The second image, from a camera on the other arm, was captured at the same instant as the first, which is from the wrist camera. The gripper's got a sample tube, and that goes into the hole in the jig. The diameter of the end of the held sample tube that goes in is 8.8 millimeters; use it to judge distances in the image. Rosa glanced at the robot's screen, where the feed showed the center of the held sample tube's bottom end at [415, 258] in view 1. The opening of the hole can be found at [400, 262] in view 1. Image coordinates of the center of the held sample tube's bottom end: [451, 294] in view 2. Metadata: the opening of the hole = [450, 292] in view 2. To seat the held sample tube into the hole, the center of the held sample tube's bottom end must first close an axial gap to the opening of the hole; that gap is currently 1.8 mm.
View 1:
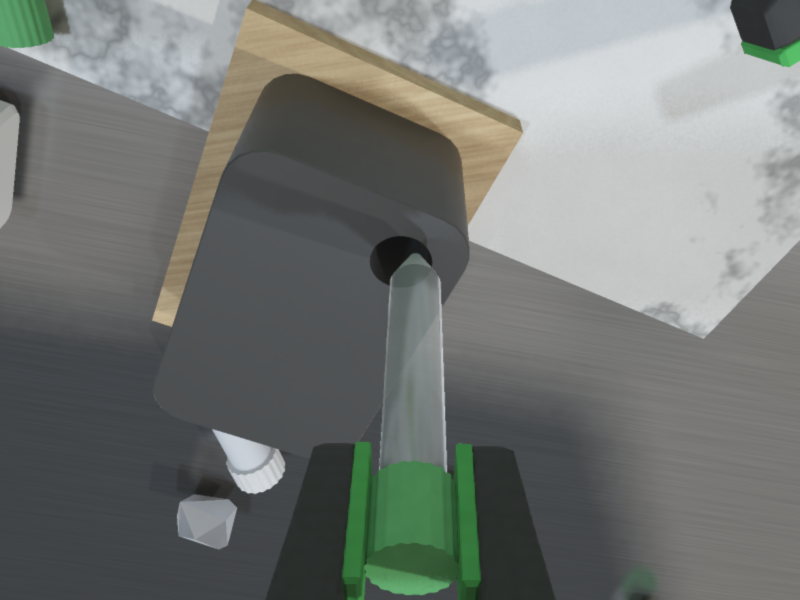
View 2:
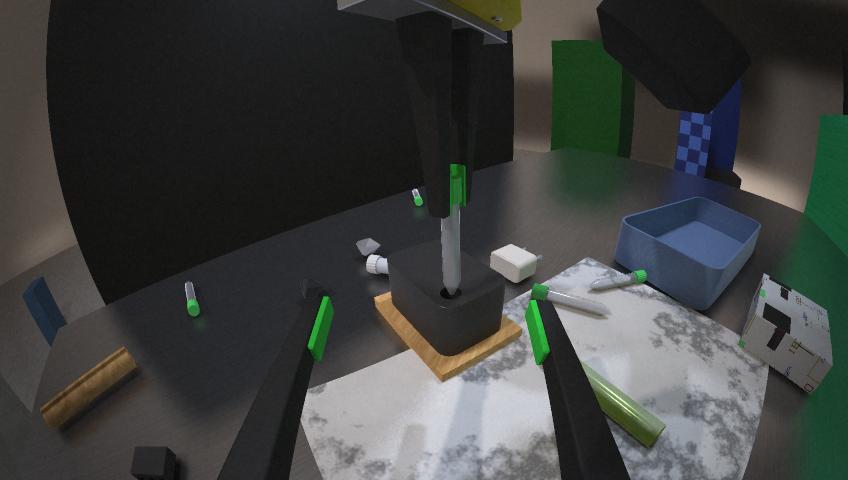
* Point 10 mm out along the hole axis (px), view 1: [399, 294]
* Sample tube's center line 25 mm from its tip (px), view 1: [414, 350]
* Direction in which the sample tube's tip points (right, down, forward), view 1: [0.02, -0.62, 0.78]
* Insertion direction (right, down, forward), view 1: [0.03, -0.61, 0.79]
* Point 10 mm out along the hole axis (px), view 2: [450, 277]
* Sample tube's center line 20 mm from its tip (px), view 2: [451, 260]
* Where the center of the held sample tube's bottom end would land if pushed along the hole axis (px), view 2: [451, 296]
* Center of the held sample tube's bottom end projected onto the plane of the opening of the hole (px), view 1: [415, 252]
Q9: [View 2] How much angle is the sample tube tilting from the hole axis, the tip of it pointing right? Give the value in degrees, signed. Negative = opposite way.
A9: 1
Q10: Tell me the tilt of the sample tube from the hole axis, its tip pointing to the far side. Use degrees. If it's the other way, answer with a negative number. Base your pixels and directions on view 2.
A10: 0
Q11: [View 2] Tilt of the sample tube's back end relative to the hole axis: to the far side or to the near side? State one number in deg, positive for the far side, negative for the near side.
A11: 0
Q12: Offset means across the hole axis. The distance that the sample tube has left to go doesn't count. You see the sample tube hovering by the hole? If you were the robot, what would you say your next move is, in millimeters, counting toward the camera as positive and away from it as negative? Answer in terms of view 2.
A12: -3.5 mm
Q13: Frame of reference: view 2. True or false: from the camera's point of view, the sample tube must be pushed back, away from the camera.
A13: True
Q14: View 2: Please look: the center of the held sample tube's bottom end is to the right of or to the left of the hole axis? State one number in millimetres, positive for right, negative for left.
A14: 0.6
